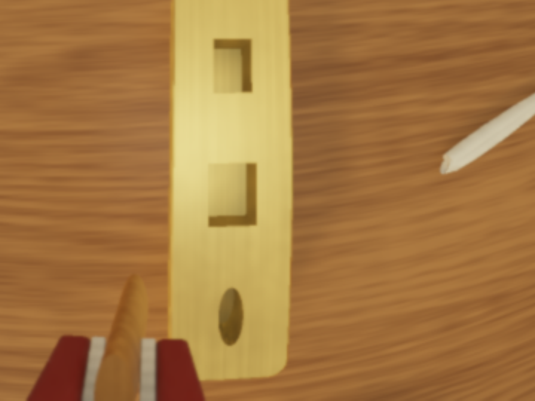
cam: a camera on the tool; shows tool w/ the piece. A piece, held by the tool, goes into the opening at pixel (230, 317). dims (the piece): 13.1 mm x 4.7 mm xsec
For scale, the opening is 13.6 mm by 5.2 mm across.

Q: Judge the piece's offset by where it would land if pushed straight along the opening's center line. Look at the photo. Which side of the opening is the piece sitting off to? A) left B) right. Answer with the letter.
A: A
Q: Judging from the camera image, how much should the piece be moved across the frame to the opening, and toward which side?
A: 17.4 mm toward the right
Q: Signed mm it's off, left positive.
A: 17.4 mm
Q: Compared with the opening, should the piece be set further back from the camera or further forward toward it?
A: Further back
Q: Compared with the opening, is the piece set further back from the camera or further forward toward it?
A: Further forward
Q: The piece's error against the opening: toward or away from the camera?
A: Toward
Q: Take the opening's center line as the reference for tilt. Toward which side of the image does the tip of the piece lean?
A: Right
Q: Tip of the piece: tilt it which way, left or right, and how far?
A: 2° to the left
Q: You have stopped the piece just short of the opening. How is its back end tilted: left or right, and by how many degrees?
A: Left, 2°
